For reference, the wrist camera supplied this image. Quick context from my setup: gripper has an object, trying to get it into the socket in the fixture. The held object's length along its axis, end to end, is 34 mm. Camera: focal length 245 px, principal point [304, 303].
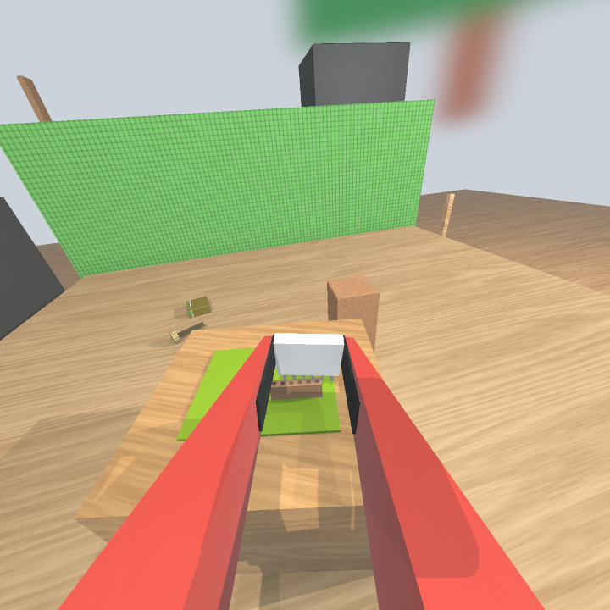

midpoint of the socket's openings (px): [295, 382]
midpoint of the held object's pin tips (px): [308, 379]
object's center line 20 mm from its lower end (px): [308, 357]
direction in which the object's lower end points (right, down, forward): [0.00, 0.74, 0.67]
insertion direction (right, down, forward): [0.08, 0.85, 0.52]
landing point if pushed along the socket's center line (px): [309, 390]
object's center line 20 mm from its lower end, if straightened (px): [305, 351]
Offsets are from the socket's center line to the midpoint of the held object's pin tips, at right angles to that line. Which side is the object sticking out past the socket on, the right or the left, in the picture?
right
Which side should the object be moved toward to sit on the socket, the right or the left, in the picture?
left
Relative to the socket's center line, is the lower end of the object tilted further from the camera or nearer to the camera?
further
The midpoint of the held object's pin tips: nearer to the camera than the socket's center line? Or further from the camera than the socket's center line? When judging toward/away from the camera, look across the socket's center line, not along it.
nearer
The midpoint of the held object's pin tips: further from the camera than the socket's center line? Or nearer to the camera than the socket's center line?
nearer
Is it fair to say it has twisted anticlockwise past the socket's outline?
No
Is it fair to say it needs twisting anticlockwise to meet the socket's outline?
Yes
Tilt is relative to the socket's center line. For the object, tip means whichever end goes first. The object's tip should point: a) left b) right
b
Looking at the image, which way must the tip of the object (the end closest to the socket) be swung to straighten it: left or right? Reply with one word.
right
